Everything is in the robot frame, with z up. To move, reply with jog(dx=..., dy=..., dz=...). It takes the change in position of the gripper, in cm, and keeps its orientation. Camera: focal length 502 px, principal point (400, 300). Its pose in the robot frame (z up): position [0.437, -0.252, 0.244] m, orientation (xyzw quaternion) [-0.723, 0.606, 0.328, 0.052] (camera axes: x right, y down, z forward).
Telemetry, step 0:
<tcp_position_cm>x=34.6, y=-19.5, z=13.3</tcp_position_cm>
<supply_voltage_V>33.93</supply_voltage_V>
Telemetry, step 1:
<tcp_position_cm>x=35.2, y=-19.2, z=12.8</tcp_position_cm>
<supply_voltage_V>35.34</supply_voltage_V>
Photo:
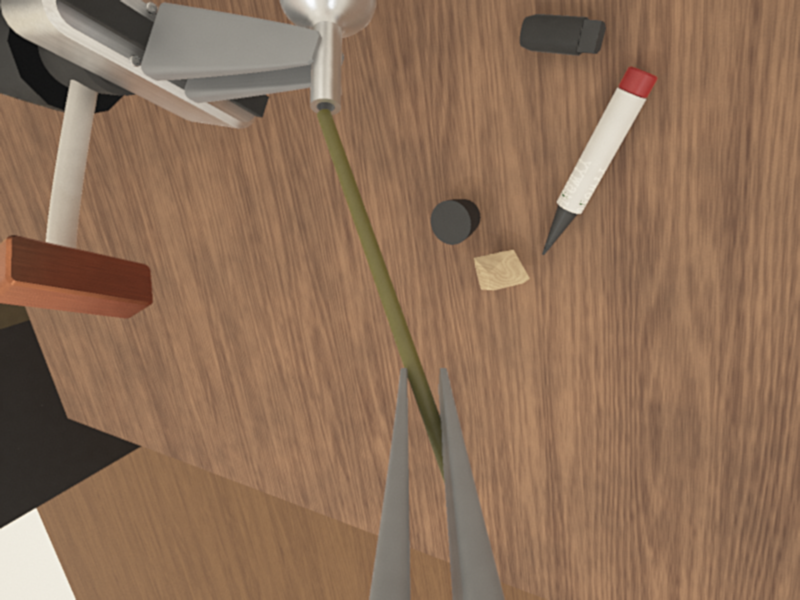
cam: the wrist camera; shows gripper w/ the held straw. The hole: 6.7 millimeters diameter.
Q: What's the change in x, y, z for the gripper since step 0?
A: x=0.6, y=0.3, z=-0.5
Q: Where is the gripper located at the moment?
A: x=35.2, y=-19.2, z=12.8
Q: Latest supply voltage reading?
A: 35.34 V
